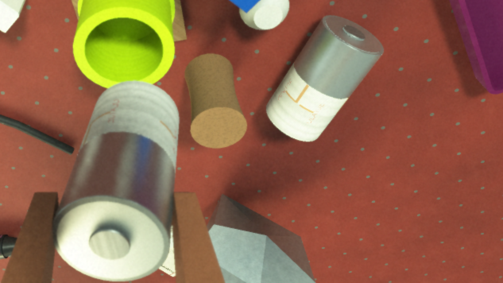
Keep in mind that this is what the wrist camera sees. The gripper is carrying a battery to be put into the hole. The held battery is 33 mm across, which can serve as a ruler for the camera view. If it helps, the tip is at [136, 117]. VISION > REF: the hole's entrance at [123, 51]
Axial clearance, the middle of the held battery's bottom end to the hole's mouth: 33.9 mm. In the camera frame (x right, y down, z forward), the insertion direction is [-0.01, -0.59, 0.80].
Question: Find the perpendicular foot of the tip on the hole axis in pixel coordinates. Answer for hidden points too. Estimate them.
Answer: [120, 102]
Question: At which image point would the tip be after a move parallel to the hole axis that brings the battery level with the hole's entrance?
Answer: [137, 65]
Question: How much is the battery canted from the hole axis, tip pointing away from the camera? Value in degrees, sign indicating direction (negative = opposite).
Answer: 8
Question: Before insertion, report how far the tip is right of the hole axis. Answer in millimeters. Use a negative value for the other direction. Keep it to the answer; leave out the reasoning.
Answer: 6.2
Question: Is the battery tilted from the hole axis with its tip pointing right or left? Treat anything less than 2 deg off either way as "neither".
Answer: Right
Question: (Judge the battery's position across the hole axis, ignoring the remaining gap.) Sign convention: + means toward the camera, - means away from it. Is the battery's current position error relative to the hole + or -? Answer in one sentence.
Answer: The error is -.
